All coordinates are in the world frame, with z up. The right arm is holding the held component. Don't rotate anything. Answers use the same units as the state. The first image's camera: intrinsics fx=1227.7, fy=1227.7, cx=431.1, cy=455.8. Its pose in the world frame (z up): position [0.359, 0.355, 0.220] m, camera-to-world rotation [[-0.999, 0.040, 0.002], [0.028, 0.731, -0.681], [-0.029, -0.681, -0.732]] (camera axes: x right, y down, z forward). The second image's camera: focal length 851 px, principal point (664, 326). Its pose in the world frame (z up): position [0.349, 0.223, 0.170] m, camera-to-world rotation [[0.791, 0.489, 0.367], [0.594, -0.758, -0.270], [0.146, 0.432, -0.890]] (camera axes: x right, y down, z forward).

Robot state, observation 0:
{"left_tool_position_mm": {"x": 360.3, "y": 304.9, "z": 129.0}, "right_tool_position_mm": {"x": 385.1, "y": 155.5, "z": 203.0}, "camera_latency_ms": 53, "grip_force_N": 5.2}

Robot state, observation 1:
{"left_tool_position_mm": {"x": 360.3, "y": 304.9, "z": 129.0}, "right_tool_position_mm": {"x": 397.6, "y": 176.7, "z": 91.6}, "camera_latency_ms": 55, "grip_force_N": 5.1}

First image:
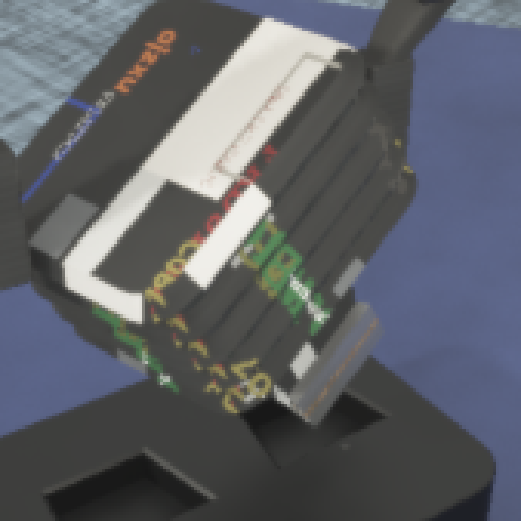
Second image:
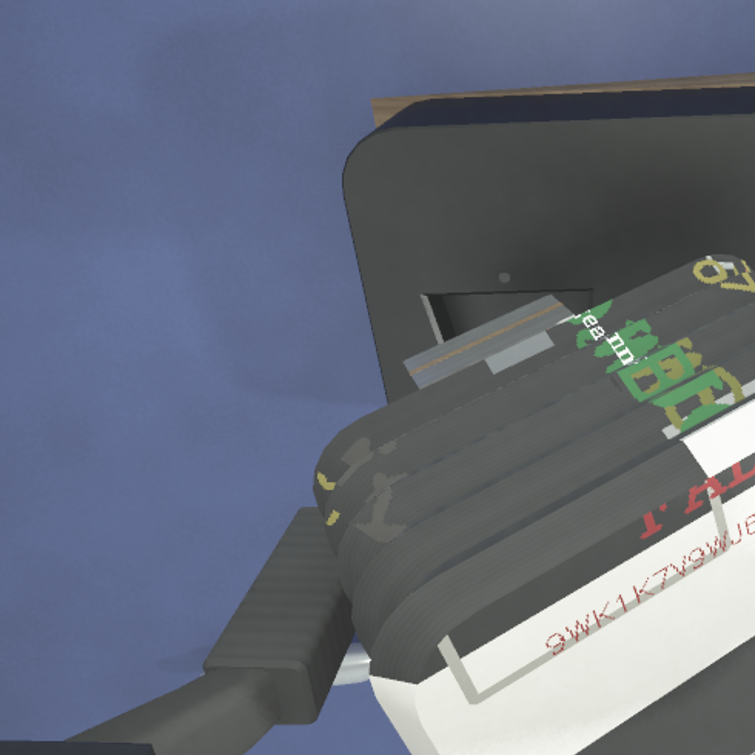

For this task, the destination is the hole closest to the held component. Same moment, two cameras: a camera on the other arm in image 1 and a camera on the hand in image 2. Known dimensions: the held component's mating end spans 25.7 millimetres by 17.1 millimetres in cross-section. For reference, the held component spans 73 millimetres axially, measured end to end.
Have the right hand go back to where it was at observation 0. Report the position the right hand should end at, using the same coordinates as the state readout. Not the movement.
{"x": 385.1, "y": 155.5, "z": 203.0}
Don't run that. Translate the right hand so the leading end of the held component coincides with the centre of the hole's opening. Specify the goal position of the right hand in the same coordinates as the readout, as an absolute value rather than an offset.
{"x": 402.2, "y": 175.2, "z": 75.9}
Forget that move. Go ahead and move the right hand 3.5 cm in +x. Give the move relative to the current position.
{"x": 35.0, "y": 0.0, "z": 0.0}
